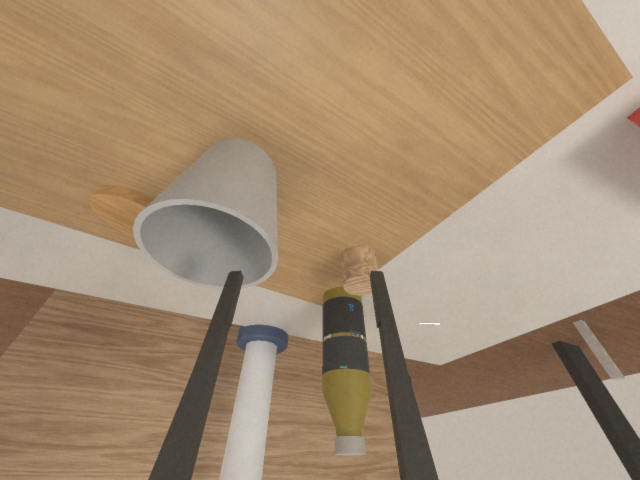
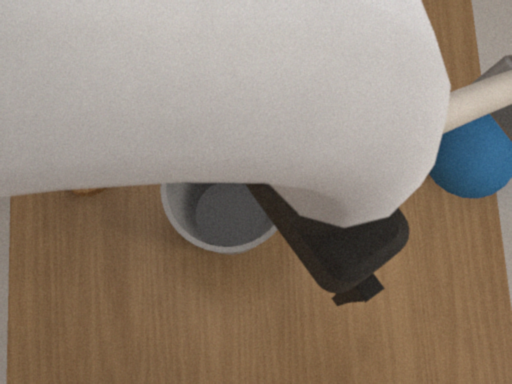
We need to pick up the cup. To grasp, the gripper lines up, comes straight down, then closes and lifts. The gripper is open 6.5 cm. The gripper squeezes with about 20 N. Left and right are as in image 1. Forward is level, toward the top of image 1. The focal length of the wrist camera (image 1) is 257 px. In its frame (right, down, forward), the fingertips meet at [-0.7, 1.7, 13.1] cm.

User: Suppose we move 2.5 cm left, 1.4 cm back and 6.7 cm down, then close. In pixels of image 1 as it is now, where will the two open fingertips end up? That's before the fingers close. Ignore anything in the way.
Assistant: [232, 209] and [321, 208]

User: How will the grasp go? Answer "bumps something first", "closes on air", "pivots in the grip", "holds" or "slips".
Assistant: holds
